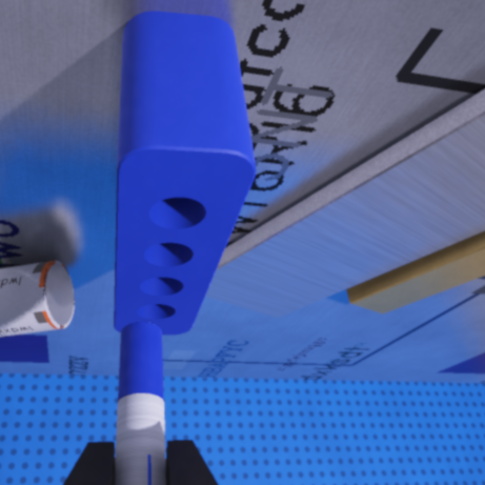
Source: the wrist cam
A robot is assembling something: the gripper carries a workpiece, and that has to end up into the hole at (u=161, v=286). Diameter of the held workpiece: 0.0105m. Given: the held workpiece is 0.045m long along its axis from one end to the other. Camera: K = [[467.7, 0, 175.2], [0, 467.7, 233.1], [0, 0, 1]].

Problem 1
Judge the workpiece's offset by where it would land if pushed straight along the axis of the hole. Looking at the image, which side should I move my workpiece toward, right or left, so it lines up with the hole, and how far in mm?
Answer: Right, 5.3 mm
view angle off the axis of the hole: 65 degrees
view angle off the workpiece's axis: 59 degrees
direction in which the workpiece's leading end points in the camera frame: [-0.04, -0.73, 0.68]
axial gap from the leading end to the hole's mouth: 1.00 cm
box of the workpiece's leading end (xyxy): [121, 321, 161, 342]
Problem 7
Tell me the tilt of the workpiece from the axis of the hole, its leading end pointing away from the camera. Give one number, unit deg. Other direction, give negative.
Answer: 11
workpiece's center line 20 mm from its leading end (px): (140, 409)
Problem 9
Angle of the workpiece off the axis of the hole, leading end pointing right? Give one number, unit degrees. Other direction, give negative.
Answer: 0
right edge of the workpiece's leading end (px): (161, 331)
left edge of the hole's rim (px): (139, 287)
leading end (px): (141, 331)
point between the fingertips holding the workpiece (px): (140, 466)
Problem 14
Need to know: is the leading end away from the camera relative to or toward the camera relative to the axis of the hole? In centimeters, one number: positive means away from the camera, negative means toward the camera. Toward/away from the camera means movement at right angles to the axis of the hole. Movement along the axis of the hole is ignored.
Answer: 0.54
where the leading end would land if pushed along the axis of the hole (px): (141, 295)
